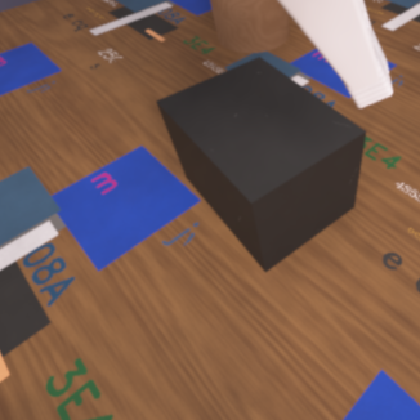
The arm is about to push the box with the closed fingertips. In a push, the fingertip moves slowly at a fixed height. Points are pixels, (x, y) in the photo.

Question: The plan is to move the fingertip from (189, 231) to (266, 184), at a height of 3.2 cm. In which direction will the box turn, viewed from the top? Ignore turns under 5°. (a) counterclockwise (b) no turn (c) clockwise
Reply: a
